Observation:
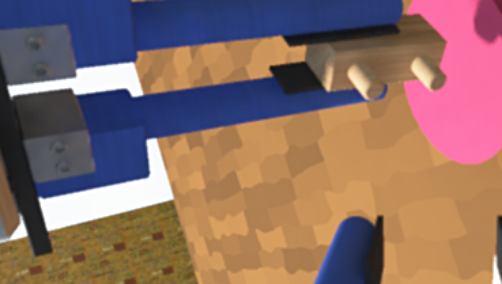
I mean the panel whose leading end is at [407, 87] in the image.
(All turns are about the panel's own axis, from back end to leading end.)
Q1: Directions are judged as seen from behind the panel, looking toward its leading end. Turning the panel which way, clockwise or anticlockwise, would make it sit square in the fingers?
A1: clockwise
